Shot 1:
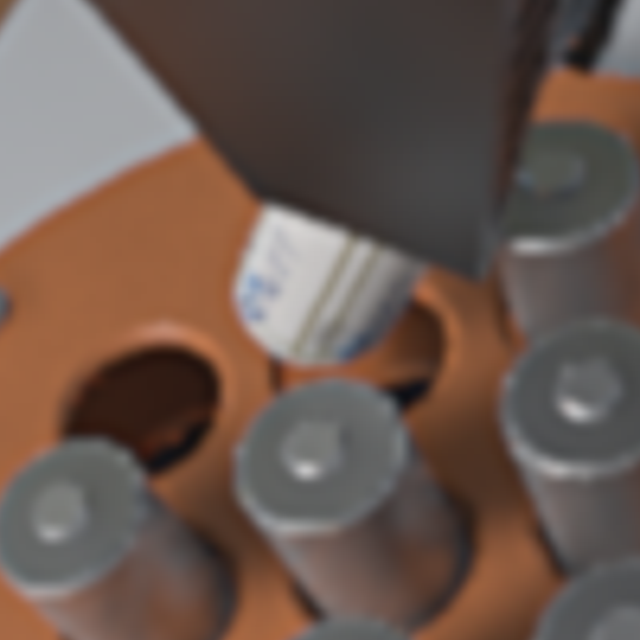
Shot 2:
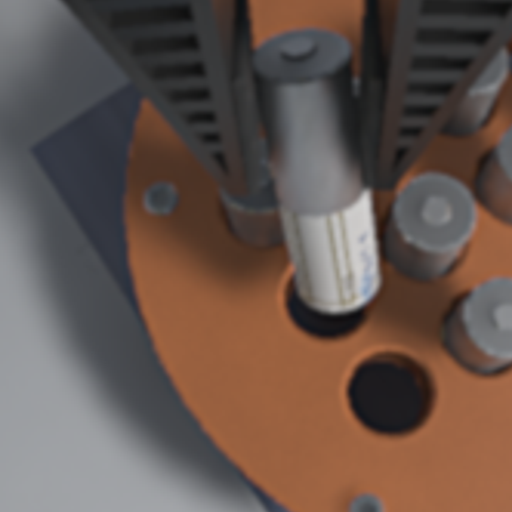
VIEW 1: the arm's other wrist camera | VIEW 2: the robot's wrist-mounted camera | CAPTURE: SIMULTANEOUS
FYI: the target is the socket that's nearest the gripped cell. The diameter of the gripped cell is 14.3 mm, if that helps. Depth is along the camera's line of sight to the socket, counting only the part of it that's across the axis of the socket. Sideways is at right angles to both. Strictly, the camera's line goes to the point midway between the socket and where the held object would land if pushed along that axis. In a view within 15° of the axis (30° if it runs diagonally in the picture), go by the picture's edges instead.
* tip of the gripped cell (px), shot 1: (316,296)
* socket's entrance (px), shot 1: (361,350)
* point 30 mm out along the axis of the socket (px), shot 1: (260,163)
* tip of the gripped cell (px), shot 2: (338,281)
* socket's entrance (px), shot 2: (326,296)
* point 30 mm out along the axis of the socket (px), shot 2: (328,262)
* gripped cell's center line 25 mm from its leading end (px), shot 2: (321,180)
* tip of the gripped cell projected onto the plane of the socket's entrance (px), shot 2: (336,294)
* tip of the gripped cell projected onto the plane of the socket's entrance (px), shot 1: (355,367)
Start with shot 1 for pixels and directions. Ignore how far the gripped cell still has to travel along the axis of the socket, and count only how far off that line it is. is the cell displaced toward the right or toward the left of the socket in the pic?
toward the left
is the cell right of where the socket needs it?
no
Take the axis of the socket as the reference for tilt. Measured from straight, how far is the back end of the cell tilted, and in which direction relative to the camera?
20°, toward the camera
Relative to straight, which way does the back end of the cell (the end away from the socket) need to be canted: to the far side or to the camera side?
Far side
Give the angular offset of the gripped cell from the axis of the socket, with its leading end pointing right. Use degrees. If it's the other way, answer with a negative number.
-24
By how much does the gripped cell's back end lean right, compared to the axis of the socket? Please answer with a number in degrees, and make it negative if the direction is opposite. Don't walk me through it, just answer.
24
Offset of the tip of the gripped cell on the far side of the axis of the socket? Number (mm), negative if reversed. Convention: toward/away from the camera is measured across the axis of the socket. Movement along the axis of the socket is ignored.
-1
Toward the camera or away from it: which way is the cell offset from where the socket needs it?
Toward
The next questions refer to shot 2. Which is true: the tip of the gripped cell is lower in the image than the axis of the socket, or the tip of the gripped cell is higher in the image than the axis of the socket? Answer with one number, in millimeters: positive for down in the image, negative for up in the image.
0
